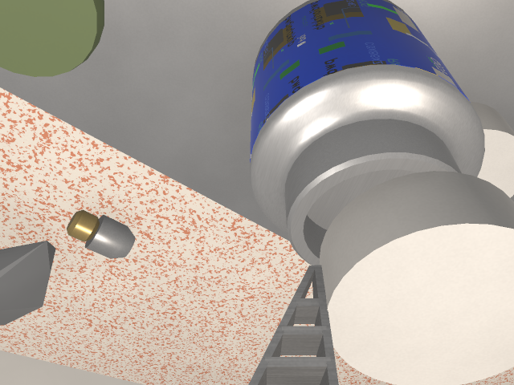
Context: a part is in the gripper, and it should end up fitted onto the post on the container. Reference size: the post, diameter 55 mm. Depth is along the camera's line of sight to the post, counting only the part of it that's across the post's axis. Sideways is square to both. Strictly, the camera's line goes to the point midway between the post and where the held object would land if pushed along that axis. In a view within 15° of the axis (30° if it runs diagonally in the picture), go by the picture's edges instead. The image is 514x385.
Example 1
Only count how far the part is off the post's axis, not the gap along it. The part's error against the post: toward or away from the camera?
Away

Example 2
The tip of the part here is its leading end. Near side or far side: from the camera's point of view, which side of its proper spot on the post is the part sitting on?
Far side

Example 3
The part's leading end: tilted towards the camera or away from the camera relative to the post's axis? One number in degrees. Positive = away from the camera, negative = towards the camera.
+11

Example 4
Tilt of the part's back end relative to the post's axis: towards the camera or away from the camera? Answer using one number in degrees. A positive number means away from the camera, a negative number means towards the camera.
-11

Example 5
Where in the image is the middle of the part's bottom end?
x=418, y=256

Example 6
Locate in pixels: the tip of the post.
x=378, y=226

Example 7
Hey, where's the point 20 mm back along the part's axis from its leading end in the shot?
x=439, y=306

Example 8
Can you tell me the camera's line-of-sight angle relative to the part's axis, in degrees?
44°

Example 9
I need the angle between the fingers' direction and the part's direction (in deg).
19°

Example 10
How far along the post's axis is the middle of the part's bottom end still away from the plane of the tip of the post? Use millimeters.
5.7 mm

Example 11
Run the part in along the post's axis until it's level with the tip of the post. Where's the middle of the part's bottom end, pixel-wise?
x=413, y=242
